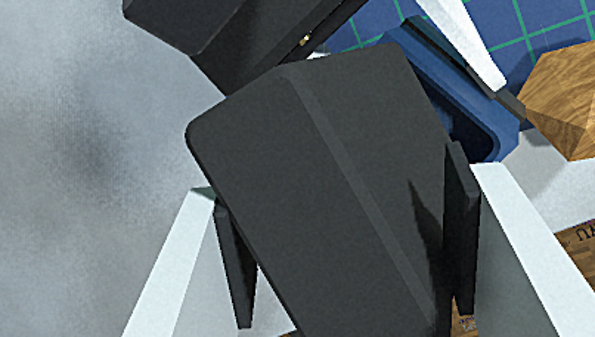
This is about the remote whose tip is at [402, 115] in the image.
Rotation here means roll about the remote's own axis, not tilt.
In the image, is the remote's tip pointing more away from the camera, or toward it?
Away
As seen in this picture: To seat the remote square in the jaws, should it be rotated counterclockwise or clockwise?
Clockwise
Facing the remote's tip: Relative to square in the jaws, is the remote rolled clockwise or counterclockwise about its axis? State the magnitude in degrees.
Clockwise, 25°
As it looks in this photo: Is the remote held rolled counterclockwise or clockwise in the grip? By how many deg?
Counterclockwise, 25°
